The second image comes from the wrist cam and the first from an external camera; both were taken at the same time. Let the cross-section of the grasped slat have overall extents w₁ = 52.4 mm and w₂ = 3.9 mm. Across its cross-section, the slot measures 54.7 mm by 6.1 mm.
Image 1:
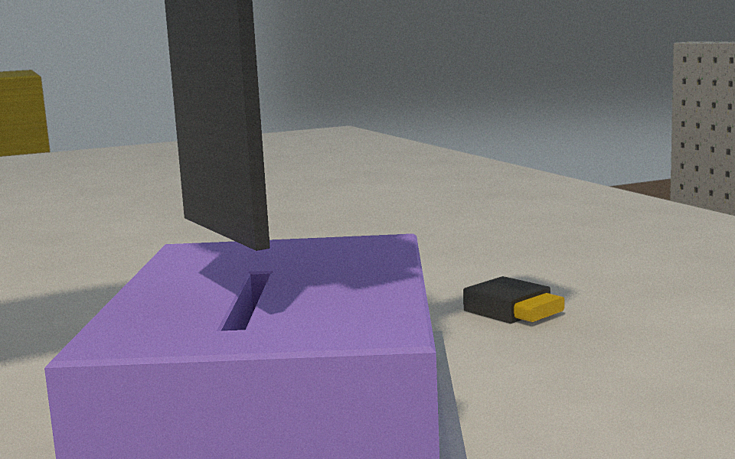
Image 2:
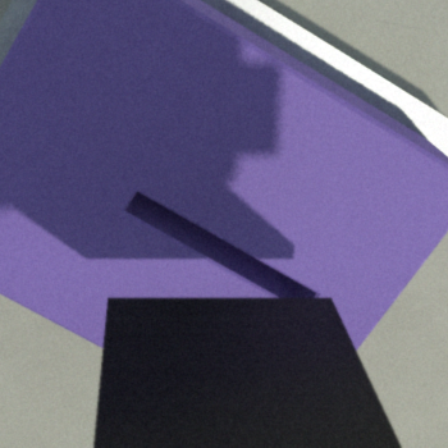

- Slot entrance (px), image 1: (247, 297)
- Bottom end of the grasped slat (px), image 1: (223, 232)
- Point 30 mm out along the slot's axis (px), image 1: (239, 190)
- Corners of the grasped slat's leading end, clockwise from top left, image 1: (184, 218), (196, 216), (270, 248), (255, 251)
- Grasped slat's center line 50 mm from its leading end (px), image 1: (208, 44)
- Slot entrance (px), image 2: (222, 253)
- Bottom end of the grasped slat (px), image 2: (219, 304)
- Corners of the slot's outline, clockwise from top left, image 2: (137, 192), (317, 294), (304, 312), (124, 211)
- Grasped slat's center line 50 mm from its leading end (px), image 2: (244, 441)
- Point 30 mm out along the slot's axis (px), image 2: (235, 310)
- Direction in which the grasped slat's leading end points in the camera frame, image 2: [0.00, -0.28, 0.96]
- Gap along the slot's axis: 18.7 mm
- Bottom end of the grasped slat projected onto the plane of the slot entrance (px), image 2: (212, 269)
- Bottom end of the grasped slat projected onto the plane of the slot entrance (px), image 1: (229, 298)
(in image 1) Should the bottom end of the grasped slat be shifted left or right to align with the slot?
Right
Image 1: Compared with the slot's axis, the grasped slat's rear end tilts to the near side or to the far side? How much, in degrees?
0 degrees
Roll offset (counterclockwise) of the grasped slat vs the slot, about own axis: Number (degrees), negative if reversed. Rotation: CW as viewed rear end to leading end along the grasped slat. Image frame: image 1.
31
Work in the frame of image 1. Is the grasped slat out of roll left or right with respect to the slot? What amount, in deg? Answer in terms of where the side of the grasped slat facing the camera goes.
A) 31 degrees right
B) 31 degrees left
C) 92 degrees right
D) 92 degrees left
A
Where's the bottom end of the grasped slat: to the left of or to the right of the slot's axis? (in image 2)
Left
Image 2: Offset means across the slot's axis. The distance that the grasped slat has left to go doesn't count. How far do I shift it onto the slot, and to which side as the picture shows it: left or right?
3.3 mm to the right
